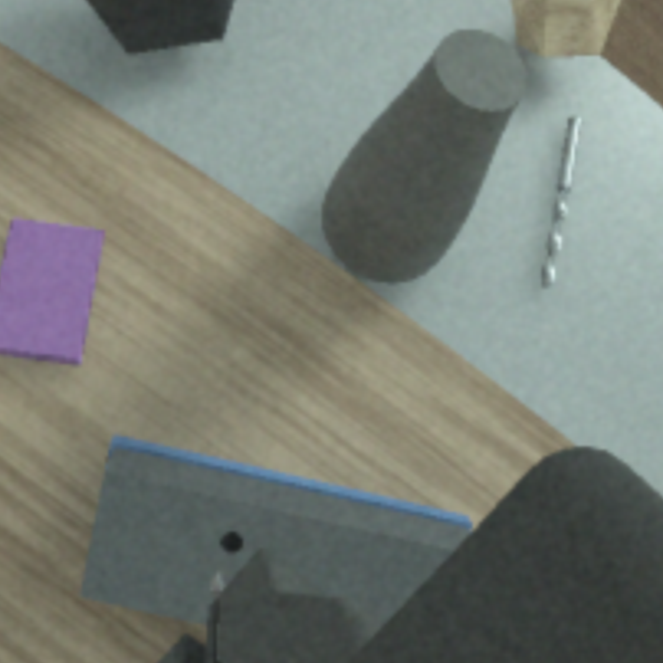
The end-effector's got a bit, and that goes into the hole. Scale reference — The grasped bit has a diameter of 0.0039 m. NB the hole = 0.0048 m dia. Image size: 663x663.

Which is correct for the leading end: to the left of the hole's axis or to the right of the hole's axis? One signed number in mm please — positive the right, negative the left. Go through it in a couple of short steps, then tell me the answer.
Leading end at [218, 581], hole at [231, 542]
Gap along the axis ≈ 21.8 mm
Pushed straight in, it lands at [220, 537]
Its miss has a component of 11.2 px to the left
Scale that way ≈ 4.89 px/mm
Offset = 11.2 / 4.89 = 2.3 mm
=> -2.3
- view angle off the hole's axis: 23°
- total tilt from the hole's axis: 12°
